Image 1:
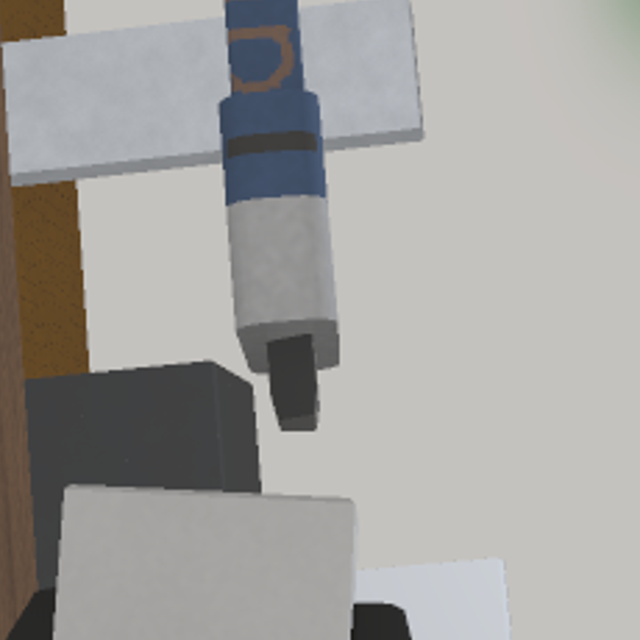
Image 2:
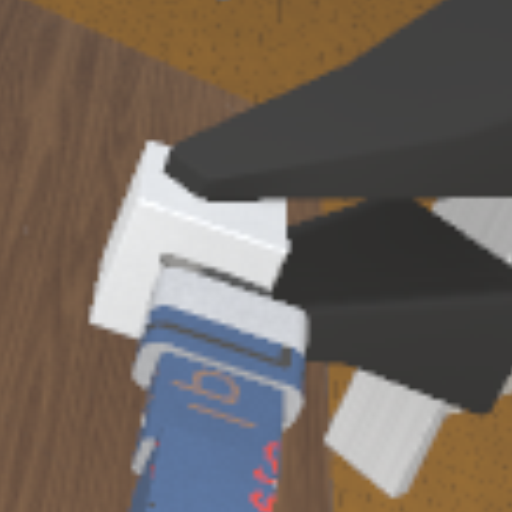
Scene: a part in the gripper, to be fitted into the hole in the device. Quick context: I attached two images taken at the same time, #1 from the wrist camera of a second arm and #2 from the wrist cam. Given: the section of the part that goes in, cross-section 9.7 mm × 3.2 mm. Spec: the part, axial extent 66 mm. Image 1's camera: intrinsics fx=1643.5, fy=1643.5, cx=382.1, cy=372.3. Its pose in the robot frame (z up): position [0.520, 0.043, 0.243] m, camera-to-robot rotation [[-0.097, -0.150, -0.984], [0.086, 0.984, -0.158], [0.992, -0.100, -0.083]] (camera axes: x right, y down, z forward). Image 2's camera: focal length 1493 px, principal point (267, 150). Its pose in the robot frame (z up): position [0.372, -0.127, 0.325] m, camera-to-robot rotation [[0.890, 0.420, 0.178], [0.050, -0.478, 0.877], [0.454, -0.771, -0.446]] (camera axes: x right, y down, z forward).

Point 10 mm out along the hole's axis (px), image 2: (194, 315)
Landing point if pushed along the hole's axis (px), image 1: (293, 500)
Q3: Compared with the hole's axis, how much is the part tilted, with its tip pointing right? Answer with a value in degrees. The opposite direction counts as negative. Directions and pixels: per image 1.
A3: +8
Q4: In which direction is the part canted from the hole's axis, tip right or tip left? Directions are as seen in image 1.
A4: Right
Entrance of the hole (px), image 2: (197, 278)
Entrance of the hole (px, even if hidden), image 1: (247, 502)
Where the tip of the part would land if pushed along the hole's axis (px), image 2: (233, 265)
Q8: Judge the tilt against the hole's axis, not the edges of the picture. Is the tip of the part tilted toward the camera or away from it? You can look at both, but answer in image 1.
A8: toward
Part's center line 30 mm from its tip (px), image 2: (209, 440)
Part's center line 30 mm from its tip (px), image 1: (263, 13)
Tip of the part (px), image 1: (297, 424)
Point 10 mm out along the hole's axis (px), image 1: (256, 362)
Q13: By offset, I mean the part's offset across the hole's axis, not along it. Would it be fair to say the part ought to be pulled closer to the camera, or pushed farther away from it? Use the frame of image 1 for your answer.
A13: pushed
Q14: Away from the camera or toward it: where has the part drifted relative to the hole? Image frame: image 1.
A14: Toward it
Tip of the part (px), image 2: (232, 284)
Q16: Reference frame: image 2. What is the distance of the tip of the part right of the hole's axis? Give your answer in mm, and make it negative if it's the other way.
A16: +4.5
